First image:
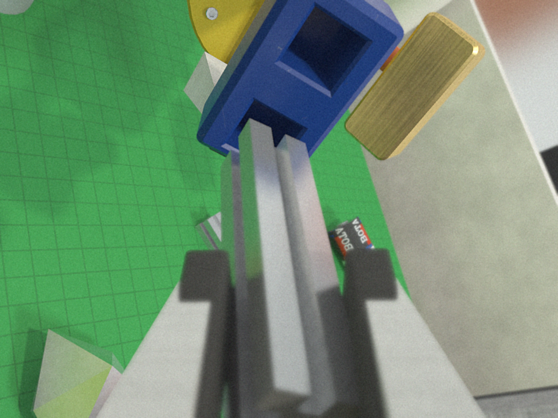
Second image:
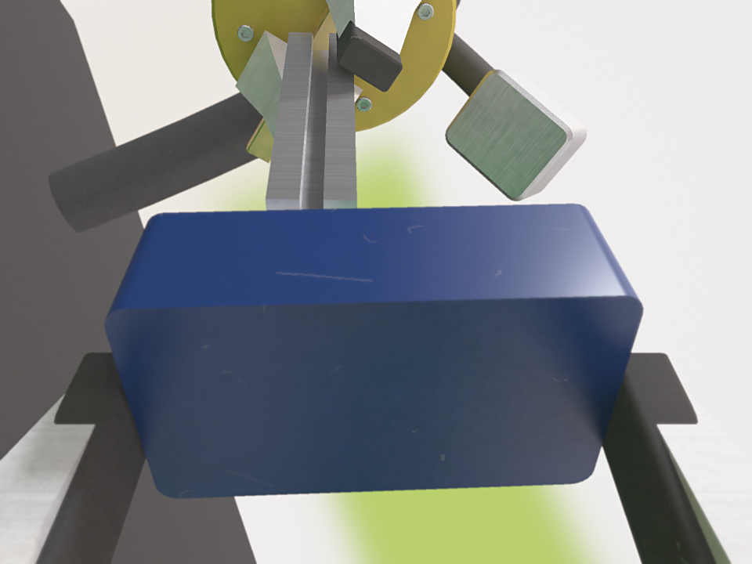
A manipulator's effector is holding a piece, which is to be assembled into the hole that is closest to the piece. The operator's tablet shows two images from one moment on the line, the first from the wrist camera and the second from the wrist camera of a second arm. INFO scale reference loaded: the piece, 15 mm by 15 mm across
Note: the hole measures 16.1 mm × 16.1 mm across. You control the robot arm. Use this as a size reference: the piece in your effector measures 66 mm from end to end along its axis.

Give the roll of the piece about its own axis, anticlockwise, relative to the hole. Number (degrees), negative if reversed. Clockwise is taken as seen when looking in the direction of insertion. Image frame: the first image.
+2
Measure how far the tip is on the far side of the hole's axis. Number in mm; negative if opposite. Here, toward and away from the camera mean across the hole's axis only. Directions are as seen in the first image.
-7.7
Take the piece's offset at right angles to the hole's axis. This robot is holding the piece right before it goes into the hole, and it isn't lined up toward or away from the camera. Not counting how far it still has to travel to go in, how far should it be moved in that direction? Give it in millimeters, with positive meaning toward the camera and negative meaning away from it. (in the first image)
-7.7 mm
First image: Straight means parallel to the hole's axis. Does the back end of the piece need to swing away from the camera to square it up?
No
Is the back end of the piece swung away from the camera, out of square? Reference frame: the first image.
Yes
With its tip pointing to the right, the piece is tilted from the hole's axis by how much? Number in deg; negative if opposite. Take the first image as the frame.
-5
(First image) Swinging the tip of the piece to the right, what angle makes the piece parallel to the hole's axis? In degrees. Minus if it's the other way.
+5
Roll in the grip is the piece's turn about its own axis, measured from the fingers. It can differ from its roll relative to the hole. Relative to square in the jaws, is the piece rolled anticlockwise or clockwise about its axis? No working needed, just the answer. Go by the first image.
clockwise
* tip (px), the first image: (262, 155)
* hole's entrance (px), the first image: (264, 137)
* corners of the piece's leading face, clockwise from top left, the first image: (249, 118), (305, 143), (274, 187), (220, 166)
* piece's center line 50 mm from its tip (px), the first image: (283, 328)
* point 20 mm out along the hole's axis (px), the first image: (262, 177)
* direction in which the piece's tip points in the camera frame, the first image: [-0.09, -0.65, 0.75]
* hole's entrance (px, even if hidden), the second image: (258, 298)
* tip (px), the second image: (312, 235)
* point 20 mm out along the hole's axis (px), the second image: (270, 222)
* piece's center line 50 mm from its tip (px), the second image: (319, 95)
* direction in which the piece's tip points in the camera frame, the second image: [0.04, 0.68, -0.73]
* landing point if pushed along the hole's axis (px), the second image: (307, 317)
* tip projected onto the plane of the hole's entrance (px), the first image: (264, 112)
